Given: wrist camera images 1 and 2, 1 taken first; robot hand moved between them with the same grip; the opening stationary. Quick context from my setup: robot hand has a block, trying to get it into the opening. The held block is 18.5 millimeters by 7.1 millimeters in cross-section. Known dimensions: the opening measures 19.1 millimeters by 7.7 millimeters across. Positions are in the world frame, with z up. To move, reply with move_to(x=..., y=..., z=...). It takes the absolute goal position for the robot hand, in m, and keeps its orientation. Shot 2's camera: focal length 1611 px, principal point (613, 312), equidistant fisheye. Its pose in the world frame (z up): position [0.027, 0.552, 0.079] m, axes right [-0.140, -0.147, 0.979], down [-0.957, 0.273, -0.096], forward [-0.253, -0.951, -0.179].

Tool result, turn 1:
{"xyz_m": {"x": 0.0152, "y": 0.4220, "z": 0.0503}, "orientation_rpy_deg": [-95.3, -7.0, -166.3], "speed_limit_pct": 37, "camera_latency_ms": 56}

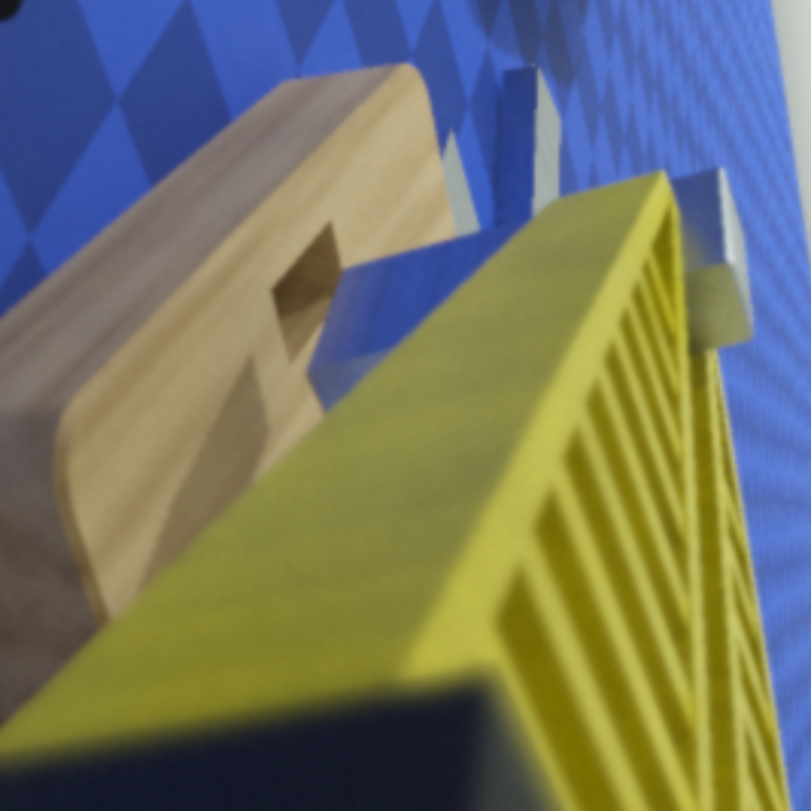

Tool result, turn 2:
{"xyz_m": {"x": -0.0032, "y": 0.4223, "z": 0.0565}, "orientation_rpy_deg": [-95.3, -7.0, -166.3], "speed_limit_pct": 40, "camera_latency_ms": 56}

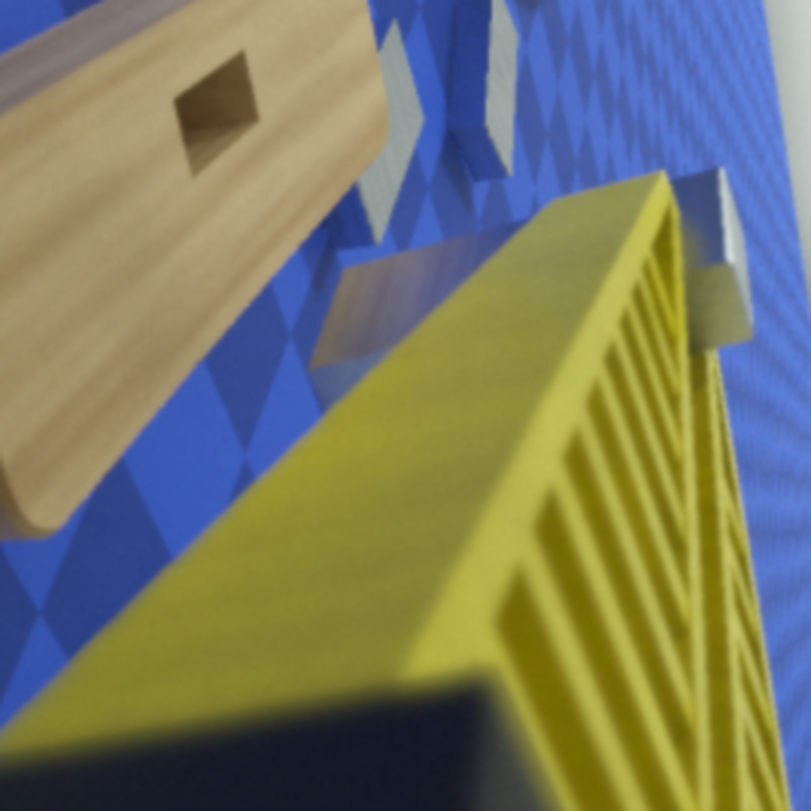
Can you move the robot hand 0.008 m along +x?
move_to(x=0.0048, y=0.4223, z=0.0565)
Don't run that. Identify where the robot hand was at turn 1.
{"x": 0.0152, "y": 0.4220, "z": 0.0503}
